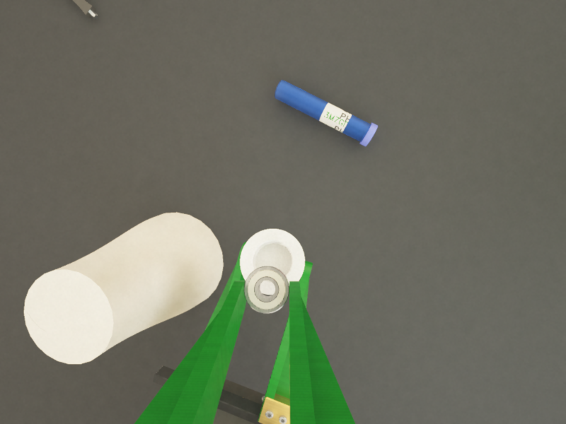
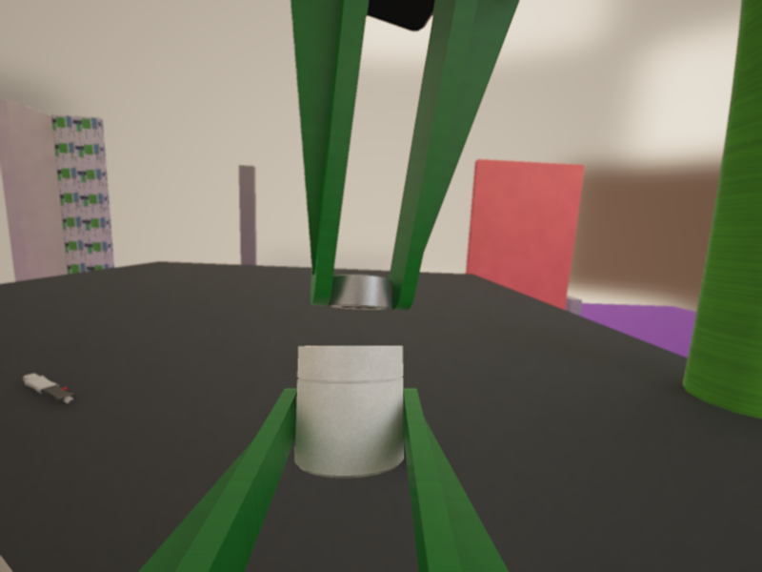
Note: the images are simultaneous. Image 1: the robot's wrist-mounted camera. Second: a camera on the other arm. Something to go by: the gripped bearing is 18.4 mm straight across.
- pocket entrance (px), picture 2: [351, 346]
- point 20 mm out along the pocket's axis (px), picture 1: [267, 257]
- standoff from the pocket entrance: 1.06 cm
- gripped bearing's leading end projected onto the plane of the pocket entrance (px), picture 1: [270, 286]
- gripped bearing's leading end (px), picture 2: [358, 307]
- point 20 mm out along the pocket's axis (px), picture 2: [351, 282]
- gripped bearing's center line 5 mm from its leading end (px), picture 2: [359, 289]
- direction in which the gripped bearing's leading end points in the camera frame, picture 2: [-0.04, 0.99, -0.14]
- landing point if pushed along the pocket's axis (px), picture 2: [358, 346]
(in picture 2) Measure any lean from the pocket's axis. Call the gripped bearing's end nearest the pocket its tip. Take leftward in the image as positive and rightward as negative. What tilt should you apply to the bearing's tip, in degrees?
-2.3°
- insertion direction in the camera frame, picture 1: [0.05, 0.25, 0.97]
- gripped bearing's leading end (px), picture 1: [268, 287]
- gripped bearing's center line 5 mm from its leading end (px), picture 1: [267, 288]
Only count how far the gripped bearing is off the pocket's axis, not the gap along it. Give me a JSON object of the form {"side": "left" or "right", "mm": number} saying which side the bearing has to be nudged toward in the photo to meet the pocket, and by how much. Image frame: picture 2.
{"side": "left", "mm": 2.1}
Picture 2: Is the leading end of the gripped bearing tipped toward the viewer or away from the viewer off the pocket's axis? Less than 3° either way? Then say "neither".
neither
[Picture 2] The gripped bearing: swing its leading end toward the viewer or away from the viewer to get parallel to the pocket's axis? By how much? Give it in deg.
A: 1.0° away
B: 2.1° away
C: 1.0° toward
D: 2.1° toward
D
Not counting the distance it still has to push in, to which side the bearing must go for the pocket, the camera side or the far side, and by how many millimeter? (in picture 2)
To the far side, 11.9 mm.
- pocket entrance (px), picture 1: [272, 260]
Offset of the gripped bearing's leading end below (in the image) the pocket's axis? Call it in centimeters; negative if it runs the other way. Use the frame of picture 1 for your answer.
1.21
